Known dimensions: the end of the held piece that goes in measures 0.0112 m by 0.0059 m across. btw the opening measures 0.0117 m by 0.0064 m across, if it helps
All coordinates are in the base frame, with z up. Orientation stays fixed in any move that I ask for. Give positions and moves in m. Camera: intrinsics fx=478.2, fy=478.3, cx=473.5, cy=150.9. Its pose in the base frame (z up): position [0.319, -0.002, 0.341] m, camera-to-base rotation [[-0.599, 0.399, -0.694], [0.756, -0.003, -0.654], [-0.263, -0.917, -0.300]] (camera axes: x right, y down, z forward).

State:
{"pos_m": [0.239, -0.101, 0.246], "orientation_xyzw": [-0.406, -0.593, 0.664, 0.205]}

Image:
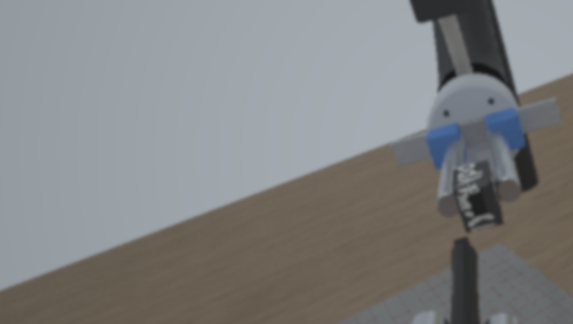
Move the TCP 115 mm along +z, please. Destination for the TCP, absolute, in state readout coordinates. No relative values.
[0.239, -0.101, 0.361]

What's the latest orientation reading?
[-0.406, -0.593, 0.664, 0.205]
